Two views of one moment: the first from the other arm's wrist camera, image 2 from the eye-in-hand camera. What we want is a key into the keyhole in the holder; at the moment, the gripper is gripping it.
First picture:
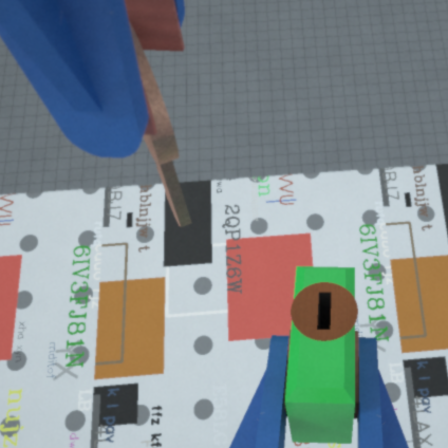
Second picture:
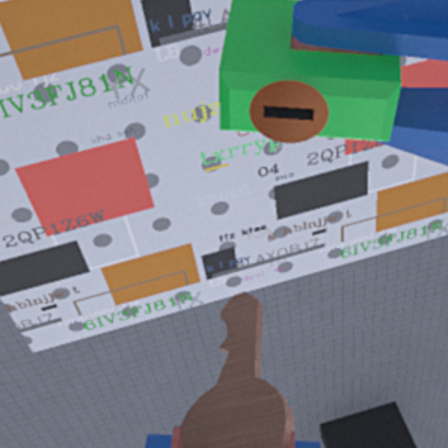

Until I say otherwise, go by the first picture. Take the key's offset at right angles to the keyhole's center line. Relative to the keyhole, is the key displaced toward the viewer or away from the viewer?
Away from the viewer
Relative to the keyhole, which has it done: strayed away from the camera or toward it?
away
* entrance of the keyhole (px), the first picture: [324, 310]
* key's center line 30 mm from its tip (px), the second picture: [233, 435]
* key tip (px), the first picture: [181, 218]
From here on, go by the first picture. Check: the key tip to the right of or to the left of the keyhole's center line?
left
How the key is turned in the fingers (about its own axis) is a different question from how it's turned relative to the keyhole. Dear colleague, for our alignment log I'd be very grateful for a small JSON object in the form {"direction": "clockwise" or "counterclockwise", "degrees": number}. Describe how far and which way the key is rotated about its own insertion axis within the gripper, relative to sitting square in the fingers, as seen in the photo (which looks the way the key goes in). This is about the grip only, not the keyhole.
{"direction": "counterclockwise", "degrees": 30.5}
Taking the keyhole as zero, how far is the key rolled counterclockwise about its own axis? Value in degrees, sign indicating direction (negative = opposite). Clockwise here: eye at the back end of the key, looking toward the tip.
30.5
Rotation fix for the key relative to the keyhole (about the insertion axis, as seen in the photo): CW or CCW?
CW
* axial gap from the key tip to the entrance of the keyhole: 22 mm
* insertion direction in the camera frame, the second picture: [0.10, -0.78, 0.62]
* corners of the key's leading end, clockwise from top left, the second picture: [233, 295], [244, 291], [250, 297], [238, 301]
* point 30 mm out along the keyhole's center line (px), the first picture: [322, 220]
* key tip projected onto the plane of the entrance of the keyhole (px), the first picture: [203, 283]
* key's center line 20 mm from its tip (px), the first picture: [156, 143]
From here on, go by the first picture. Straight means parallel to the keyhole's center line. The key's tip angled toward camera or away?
away
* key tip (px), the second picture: [241, 296]
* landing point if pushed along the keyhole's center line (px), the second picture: [251, 213]
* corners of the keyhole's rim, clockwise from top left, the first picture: [318, 292], [331, 292], [330, 329], [317, 329]
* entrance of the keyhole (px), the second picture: [288, 113]
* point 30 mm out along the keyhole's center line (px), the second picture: [277, 234]
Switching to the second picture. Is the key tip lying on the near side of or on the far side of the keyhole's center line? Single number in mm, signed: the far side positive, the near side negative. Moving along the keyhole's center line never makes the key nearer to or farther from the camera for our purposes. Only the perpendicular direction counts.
28
